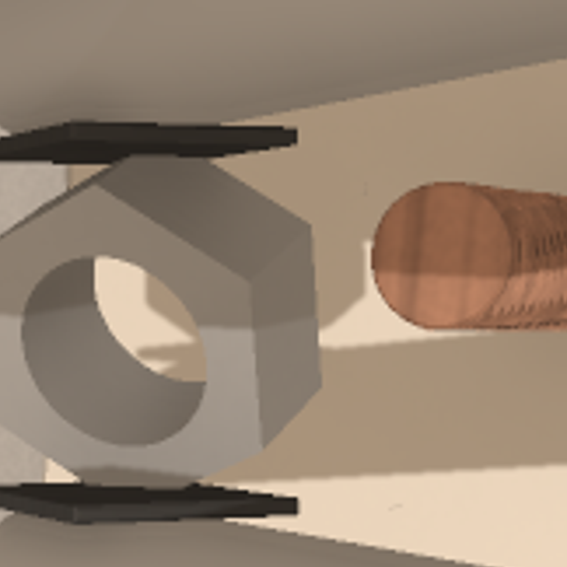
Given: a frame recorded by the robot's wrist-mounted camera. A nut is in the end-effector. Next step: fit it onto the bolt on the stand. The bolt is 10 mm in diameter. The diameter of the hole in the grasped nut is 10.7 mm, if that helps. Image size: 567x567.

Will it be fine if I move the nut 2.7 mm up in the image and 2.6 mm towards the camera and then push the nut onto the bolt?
Not yet. Swing the nut's rear end 22° up in the image and 3° away from the camera, pivoting on its leading end. Then make that move, and push it straight on.
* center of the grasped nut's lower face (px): (181, 292)
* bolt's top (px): (437, 256)
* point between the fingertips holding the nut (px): (68, 323)
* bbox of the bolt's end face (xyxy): [369, 182, 509, 329]
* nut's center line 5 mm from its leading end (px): (141, 327)
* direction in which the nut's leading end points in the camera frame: [0.50, -0.39, 0.77]
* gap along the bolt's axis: 29.8 mm
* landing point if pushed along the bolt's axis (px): (397, 296)
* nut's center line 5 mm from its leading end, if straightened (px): (135, 292)
